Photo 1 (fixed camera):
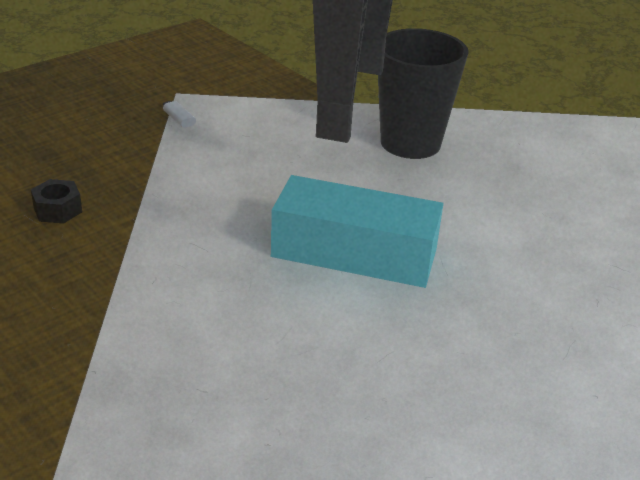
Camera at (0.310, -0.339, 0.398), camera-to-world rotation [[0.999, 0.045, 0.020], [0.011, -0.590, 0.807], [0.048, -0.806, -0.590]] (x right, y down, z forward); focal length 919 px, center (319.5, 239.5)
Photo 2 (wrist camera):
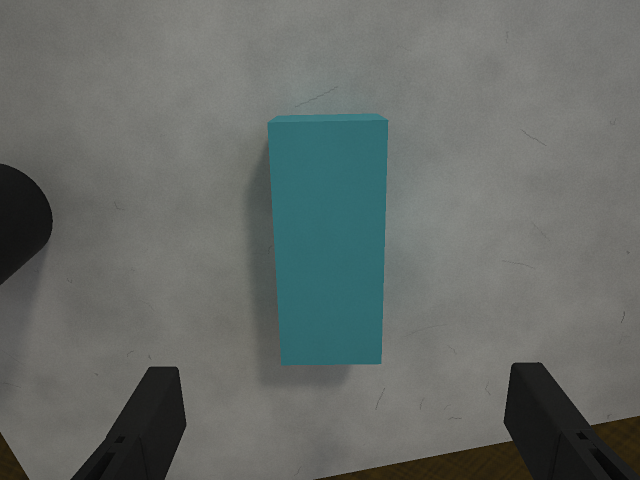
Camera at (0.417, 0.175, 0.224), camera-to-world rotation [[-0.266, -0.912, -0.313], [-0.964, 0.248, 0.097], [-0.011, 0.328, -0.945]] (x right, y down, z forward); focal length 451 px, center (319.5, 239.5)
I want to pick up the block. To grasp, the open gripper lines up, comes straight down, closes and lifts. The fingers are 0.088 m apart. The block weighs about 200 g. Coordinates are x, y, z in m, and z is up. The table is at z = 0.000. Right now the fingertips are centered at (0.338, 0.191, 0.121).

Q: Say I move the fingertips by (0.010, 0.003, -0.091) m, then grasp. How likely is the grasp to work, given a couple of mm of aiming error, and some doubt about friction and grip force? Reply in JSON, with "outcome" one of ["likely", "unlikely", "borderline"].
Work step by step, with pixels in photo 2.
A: Open fingertips: (227, 250) and (420, 247)
Their height above the table: 0.031 m
Way in: clear.
The fingers overlap it by 0.010 m from their tips.
Width at the pads: 0.047 m
Once gripped, the pads press on it head-on.
Weight: about 200 g
Center of mass: (329, 239), 0.001 m horizontally from the middle of where it's gripped
The pads can hold that.
Answer: {"outcome": "likely"}

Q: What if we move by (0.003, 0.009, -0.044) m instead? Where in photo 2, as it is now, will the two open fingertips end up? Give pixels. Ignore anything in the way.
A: (193, 315) and (434, 312)

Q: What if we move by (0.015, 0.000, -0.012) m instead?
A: (176, 329) and (484, 325)

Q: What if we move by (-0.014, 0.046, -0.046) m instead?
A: (120, 373) and (346, 371)
